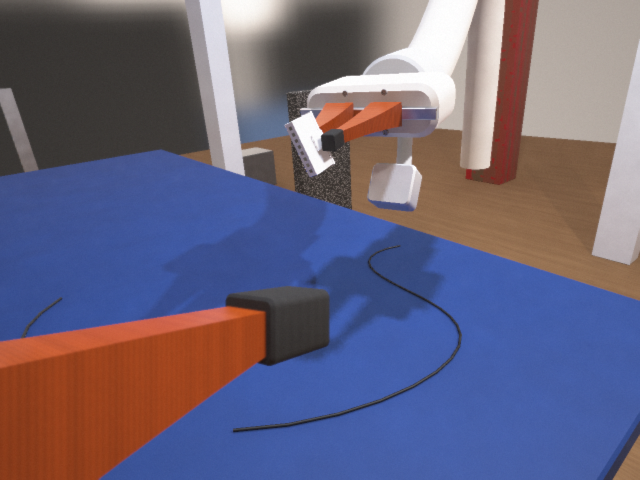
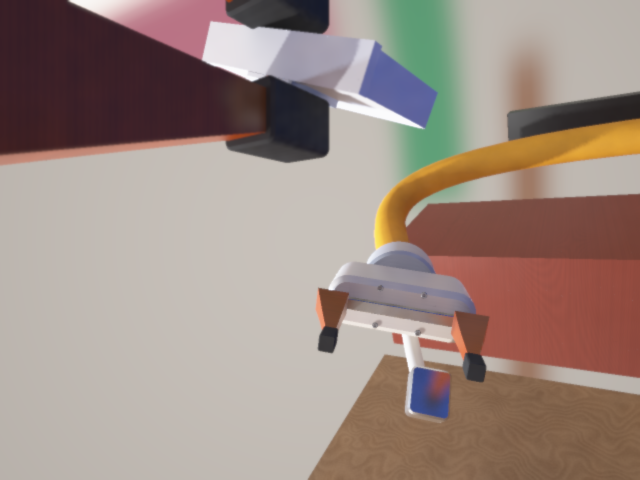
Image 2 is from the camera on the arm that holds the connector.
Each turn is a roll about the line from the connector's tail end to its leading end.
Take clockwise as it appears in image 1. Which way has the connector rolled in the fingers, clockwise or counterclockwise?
counterclockwise
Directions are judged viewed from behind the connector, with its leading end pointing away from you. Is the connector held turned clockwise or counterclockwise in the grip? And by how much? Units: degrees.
clockwise, 22°
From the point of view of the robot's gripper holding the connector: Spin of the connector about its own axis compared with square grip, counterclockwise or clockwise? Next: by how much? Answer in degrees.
clockwise, 22°
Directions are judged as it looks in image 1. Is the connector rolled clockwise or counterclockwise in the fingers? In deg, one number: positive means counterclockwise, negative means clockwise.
22
